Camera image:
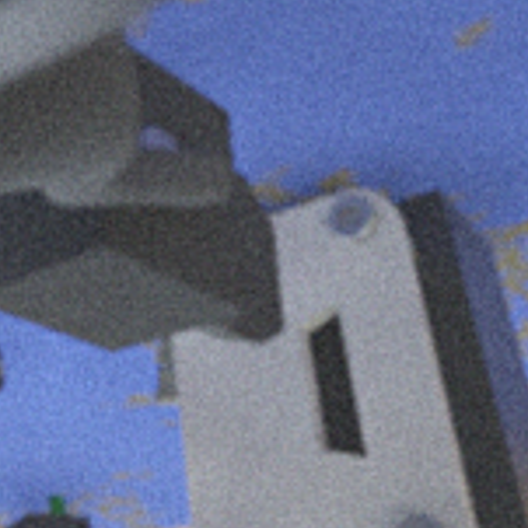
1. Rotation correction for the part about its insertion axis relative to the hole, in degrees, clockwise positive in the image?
-3
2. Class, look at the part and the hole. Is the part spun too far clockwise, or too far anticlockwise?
clockwise
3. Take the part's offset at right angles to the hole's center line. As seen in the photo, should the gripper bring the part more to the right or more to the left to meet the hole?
It should bring it more to the left.
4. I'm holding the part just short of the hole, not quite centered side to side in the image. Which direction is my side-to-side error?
Rightward.
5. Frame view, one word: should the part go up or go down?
down
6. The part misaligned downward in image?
No
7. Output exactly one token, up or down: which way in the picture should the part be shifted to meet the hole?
down
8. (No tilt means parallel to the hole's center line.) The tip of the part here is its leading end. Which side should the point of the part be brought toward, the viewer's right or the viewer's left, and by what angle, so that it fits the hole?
The viewer's left, 6°
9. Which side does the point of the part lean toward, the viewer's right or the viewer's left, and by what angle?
The viewer's right, 6°
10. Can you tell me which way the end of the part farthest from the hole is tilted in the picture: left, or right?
Left
